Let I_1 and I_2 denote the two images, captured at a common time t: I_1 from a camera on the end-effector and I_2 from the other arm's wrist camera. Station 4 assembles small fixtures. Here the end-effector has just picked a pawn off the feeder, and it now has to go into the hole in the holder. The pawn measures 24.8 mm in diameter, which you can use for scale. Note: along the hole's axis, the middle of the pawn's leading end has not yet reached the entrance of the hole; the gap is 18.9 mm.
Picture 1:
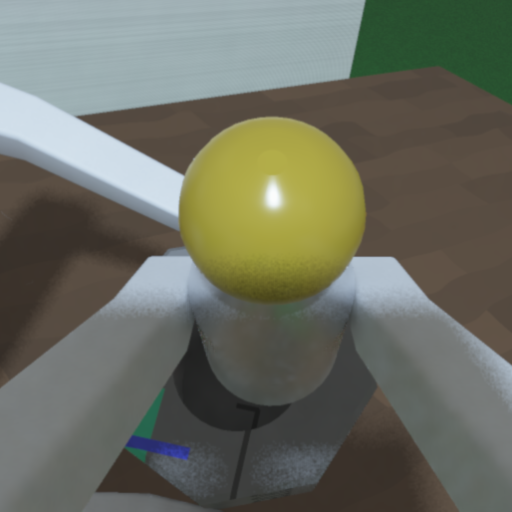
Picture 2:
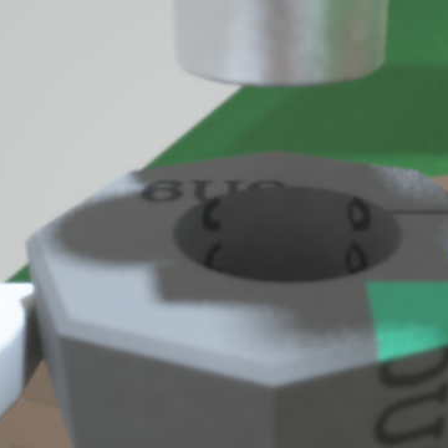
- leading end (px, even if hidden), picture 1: [271, 339]
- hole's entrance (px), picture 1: [238, 364]
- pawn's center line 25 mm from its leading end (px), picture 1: [271, 291]
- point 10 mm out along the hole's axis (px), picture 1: [236, 350]
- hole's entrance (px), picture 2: [287, 228]
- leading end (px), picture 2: [279, 60]
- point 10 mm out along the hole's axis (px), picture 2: [288, 151]
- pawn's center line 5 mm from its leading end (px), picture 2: [279, 17]
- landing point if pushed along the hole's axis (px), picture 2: [279, 206]
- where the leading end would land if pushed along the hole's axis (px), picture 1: [271, 366]

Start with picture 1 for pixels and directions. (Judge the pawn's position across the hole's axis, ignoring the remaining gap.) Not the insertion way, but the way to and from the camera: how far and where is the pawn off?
1.1 mm too close to the camera

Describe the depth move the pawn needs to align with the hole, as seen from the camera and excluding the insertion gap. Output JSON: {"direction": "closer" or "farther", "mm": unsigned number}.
{"direction": "farther", "mm": 1.1}

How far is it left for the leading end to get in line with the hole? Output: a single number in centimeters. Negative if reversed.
0.70

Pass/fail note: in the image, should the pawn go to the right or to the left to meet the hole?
To the left
